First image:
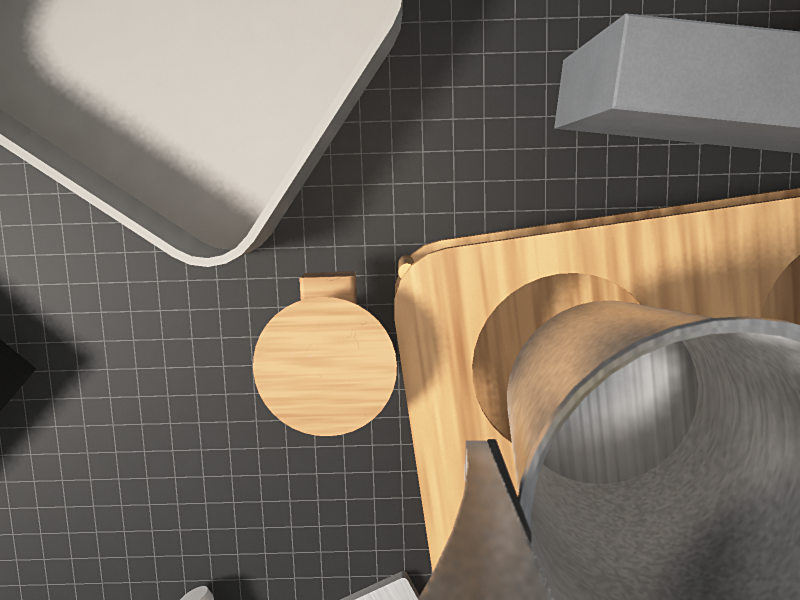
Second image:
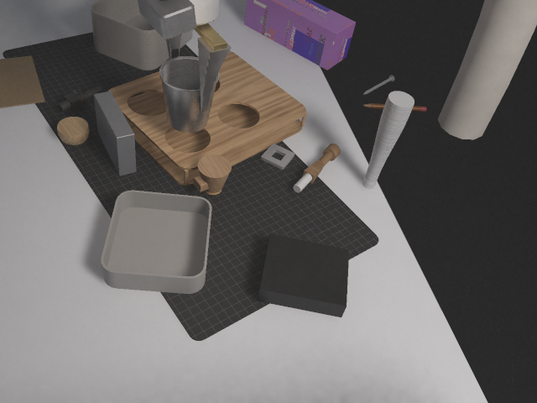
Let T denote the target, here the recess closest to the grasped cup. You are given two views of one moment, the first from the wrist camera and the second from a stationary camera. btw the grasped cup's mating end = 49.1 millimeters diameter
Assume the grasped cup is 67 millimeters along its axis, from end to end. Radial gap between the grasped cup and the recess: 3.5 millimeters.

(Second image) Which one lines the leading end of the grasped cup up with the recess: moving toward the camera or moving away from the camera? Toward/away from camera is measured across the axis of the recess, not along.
Toward
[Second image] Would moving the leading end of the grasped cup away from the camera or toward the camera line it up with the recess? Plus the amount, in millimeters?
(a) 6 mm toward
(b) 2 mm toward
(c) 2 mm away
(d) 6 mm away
b
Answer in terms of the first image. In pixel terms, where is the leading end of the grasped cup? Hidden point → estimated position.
(603, 395)
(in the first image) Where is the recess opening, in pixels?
(567, 367)
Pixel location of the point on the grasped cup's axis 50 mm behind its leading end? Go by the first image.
(684, 480)
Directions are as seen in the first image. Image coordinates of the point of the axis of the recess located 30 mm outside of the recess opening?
(597, 400)
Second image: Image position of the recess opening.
(188, 137)
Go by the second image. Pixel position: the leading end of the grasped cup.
(187, 119)
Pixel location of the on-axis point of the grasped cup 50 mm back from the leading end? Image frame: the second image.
(188, 85)
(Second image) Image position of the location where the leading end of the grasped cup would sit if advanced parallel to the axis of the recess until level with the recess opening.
(186, 136)
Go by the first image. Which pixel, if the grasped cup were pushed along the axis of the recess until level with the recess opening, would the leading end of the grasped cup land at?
(576, 367)
